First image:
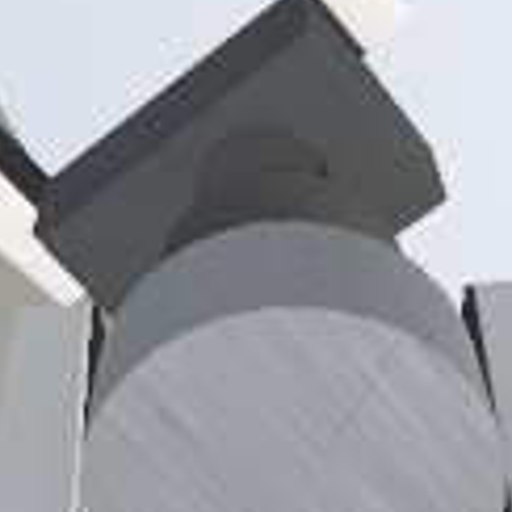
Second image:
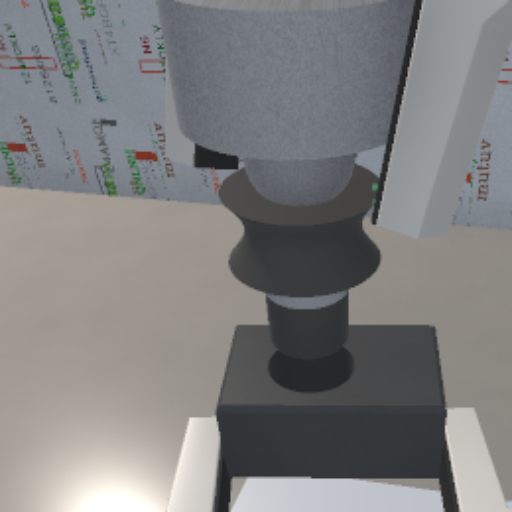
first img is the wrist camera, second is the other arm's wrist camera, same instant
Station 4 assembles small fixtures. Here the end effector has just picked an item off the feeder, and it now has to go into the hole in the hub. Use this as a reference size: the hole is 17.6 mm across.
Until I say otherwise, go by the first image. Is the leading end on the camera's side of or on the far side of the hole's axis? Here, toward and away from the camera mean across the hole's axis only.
Far side
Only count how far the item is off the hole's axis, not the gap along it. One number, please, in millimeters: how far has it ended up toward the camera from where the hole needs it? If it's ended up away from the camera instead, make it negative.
-2 mm
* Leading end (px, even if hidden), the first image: (279, 225)
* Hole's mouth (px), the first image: (261, 194)
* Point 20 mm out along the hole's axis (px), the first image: (264, 263)
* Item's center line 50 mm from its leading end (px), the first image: (290, 448)
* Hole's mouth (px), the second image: (311, 365)
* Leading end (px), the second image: (309, 336)
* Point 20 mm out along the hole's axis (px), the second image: (306, 275)
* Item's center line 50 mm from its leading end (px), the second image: (293, 48)
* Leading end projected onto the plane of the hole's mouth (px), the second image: (310, 356)
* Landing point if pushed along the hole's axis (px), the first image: (278, 209)
